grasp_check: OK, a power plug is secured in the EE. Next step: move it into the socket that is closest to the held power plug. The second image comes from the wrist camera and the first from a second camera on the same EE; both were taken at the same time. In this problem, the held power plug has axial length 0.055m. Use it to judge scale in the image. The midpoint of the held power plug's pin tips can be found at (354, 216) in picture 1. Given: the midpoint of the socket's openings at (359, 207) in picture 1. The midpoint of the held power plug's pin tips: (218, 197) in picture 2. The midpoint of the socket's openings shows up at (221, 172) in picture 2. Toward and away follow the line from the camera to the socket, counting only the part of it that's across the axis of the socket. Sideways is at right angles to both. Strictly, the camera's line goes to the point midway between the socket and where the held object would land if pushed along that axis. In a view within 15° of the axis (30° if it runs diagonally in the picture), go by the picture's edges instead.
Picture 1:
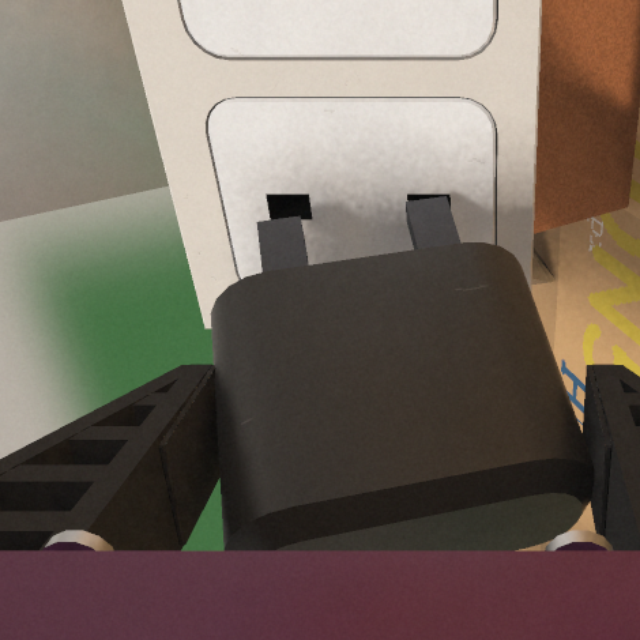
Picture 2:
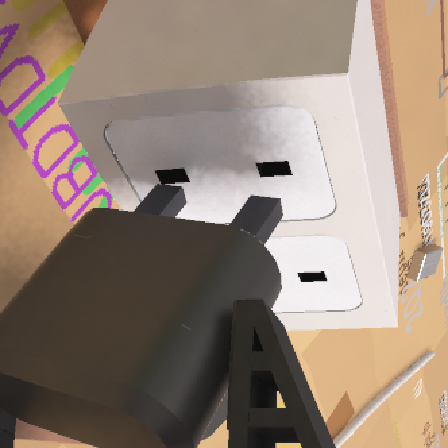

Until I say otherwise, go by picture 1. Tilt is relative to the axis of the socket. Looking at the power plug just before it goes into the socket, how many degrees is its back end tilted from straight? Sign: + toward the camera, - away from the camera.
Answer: -11°
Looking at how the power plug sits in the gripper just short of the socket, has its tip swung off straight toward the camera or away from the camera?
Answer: Its tip has swung 11° toward the camera.
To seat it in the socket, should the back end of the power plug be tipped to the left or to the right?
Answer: left
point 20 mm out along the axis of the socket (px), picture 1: (341, 272)
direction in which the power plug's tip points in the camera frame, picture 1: [-0.23, -0.79, 0.57]
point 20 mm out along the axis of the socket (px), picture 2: (204, 255)
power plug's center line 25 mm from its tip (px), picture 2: (156, 281)
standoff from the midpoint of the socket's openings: 5 mm
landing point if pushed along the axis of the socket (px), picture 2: (223, 176)
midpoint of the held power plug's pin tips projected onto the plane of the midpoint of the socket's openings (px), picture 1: (358, 200)
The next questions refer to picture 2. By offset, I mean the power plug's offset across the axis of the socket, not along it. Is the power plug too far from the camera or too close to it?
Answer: Too far from the camera, by 1 mm.
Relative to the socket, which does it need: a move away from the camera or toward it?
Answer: toward
